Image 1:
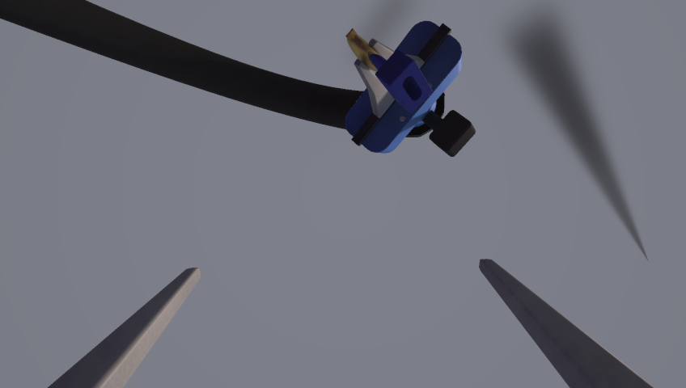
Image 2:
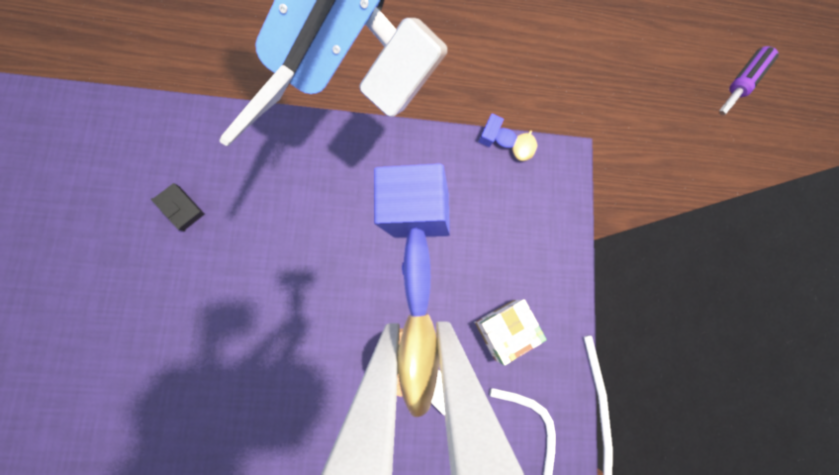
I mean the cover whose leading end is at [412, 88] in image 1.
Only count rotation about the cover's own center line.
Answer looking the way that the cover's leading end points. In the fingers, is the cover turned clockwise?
No
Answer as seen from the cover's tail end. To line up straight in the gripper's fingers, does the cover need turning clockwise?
Yes
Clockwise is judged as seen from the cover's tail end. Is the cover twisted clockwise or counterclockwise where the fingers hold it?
Counterclockwise
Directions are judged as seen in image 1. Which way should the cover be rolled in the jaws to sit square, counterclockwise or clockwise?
Counterclockwise
